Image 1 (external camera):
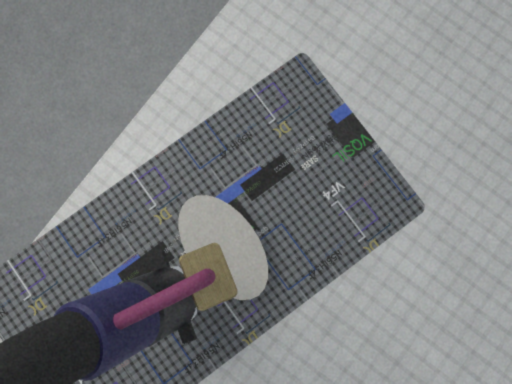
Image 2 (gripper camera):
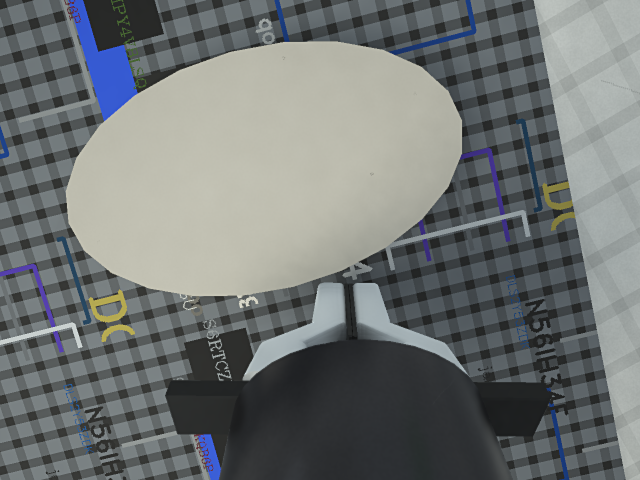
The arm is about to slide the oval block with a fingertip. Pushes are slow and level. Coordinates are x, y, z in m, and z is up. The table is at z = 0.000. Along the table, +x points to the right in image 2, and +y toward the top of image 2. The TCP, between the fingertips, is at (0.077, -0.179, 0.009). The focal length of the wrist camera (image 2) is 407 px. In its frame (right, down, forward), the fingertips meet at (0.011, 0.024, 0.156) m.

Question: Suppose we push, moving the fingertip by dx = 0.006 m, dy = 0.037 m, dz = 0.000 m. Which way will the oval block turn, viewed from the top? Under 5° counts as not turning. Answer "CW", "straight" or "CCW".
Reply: CCW
